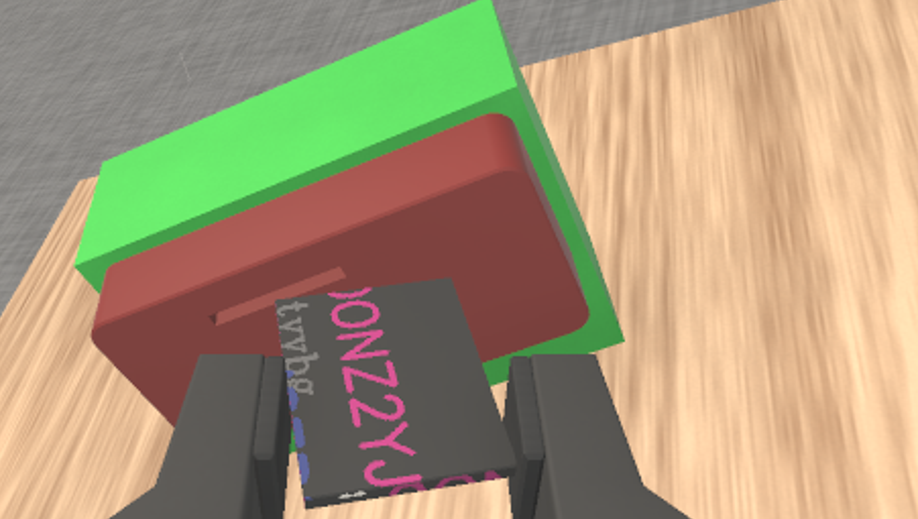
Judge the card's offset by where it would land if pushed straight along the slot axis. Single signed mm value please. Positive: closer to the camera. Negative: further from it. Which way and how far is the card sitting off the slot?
21.3
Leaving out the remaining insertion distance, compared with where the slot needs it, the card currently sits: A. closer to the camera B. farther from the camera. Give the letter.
A
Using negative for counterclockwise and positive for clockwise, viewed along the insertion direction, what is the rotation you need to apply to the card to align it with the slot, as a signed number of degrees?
-24°
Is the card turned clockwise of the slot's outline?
Yes.
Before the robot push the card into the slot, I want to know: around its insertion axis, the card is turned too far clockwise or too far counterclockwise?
Too far clockwise
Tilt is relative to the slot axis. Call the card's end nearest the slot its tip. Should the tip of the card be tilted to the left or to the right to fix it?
The tip should be tilted to the right.
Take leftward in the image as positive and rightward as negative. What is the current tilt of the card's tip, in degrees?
7°
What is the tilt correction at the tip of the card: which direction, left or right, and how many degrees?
Right, 7°
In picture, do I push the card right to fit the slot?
No
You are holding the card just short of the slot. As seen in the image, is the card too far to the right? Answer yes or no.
Yes
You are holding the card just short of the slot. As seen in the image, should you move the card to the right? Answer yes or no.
No
